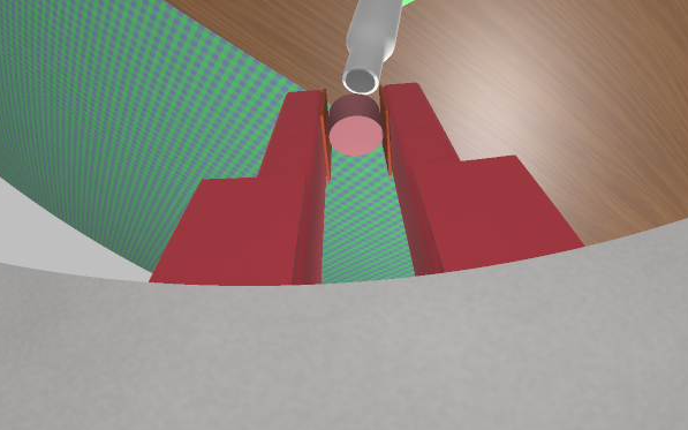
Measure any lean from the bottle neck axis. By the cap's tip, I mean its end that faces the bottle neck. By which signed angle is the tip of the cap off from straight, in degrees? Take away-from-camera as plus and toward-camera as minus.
+9°
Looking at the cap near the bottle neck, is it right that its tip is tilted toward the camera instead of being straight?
No
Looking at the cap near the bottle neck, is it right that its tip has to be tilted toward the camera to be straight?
Yes
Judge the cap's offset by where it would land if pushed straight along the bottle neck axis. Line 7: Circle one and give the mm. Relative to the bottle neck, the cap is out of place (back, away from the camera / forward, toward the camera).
Back, away from the camera, 5.2 mm
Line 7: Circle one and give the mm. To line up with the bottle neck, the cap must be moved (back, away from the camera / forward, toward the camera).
Forward, toward the camera, 5.2 mm
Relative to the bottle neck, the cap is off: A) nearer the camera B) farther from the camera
B
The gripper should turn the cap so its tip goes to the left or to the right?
So the tip goes to the right.
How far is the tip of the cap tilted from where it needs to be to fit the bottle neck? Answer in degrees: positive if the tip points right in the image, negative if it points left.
-12°
